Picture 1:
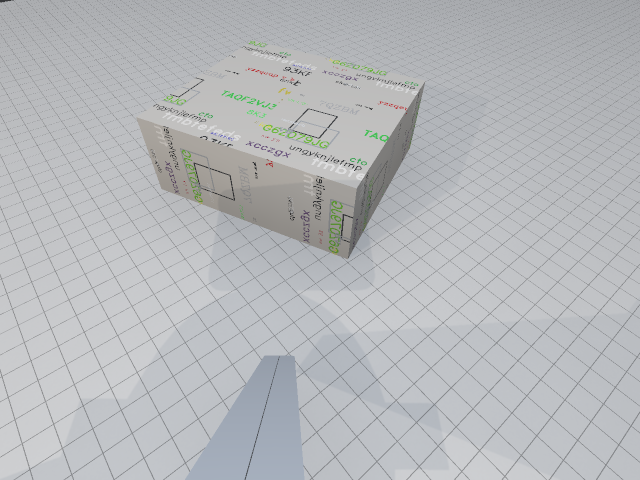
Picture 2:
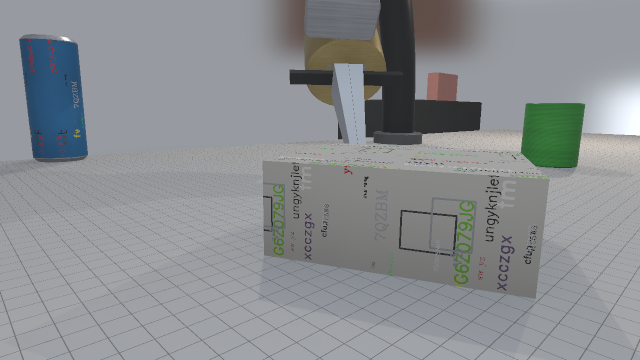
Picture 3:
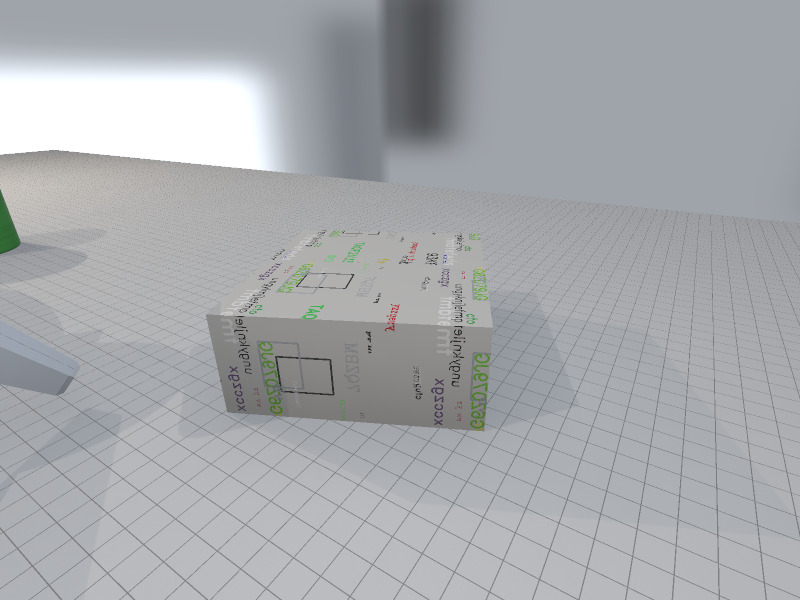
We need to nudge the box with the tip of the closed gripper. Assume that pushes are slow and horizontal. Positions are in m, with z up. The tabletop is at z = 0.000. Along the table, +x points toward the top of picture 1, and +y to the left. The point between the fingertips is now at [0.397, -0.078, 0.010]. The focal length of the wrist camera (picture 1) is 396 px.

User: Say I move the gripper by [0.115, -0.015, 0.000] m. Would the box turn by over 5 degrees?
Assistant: Yes.

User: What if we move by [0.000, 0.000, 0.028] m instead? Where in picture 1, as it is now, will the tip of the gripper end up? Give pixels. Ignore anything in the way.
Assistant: [274, 323]

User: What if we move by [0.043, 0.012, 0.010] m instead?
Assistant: [253, 247]

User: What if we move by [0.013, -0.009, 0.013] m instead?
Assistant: [307, 310]

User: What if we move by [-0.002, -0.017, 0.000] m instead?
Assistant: [333, 373]
